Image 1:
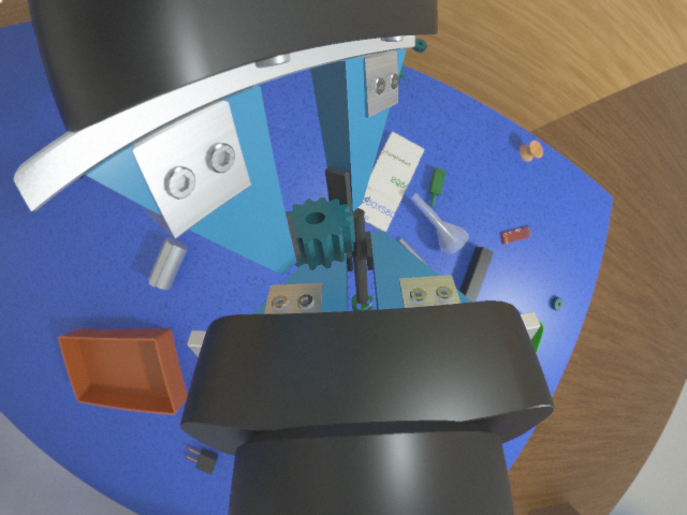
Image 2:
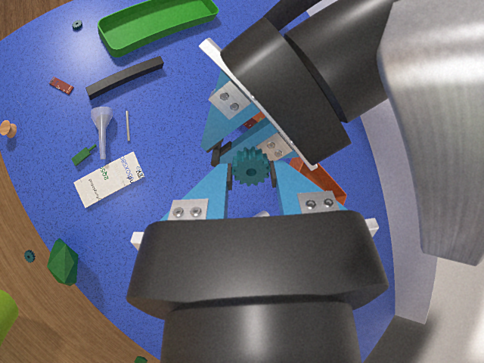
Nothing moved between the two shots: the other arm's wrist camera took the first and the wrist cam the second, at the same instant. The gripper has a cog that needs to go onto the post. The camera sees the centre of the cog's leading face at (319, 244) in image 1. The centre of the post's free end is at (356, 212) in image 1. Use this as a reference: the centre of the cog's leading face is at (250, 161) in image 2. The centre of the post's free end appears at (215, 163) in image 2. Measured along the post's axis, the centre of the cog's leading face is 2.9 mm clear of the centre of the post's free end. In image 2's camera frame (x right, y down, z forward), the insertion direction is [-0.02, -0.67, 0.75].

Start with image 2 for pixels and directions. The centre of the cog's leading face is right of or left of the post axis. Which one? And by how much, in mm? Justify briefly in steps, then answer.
Leading end at (250, 161), post at (215, 163)
Gap along the axis ≈ 2.9 mm
Pushed straight on, it lands at (250, 158)
Its miss has a component of 35.2 px right
Scale that way ≈ 1.7 px/mm
Offset = 35.2 / 1.7 = 20.7 mm
Answer: right, 20.7 mm
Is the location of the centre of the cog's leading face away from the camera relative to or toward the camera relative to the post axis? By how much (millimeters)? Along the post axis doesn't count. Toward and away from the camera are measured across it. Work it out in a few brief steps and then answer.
Image 2: leading end at (250, 161), post at (215, 163)
Image 1: leading end at (319, 244), post at (356, 212)
Let g be the gap along the axis, d the offset away from image 2's camera, and s the offset to the right in image 2
s ≈ 20.7 mm
In image 2 it looks -3.8 mm out along the axis: 0.6 g + 0.79 d - 0.11 s = -3.8
In image 1 it looks -11.4 mm across the axis (right is positive): -0.72 d - 0.7 s = -11.4
Solving: g = 3.1 mm, d = -4.3 mm
Answer: toward, 4.3 mm
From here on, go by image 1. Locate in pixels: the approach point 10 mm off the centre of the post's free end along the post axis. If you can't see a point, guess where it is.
(354, 188)
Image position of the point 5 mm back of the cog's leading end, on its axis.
(317, 231)
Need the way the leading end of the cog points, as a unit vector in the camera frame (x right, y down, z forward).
[0.09, 0.71, 0.70]
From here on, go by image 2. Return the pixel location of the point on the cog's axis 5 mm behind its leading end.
(250, 167)
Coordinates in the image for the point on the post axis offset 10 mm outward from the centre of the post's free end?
(213, 174)
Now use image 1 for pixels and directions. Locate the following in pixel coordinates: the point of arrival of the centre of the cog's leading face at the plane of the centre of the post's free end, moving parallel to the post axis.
(321, 251)
